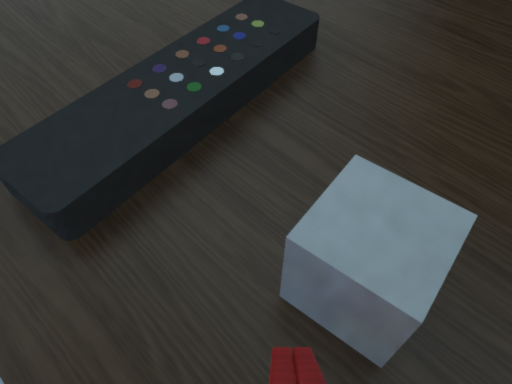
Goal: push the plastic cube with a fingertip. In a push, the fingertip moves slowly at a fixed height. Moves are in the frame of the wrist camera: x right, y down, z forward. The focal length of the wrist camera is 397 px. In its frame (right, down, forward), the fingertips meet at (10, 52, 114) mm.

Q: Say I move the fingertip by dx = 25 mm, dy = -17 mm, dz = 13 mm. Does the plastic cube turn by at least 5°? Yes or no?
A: Yes
